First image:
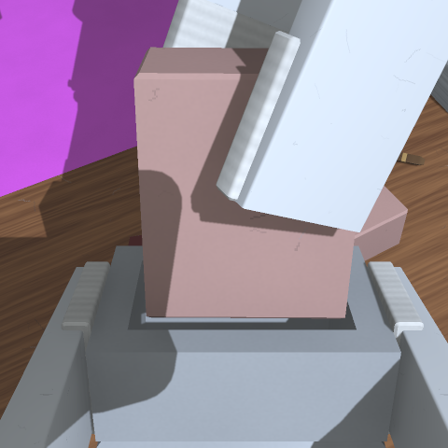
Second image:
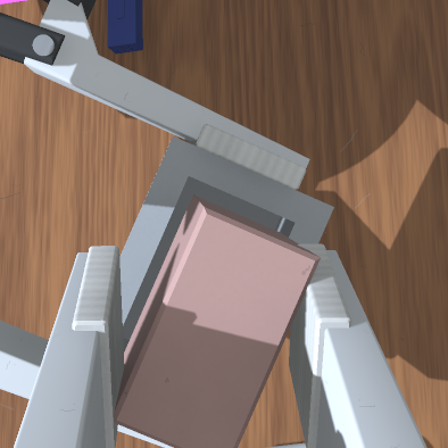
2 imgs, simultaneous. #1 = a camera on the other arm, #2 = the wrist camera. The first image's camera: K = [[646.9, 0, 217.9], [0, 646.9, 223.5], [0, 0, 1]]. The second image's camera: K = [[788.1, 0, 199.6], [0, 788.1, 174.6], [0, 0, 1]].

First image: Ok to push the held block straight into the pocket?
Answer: Yes. It's lined up and straight, so guide it straight in.
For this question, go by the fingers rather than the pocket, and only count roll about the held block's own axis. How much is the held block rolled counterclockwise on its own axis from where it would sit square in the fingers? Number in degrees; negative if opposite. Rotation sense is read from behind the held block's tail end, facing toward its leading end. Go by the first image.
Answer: -24
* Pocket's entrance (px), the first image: x=240, y=292
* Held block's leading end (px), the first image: x=243, y=290
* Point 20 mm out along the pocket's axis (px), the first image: x=241, y=204
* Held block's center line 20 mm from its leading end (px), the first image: x=246, y=202
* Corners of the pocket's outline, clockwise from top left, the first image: x=142, y=260, x=334, y=260, x=356, y=329, x=127, y=329
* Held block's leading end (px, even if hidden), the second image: x=202, y=291
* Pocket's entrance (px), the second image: x=203, y=288
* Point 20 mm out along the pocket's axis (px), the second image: x=208, y=304
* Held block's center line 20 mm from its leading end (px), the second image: x=207, y=308
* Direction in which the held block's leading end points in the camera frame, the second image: [-0.05, -0.02, 1.00]
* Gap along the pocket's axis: 0.3 mm
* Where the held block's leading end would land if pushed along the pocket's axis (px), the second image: x=201, y=291
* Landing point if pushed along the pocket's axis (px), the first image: x=243, y=291
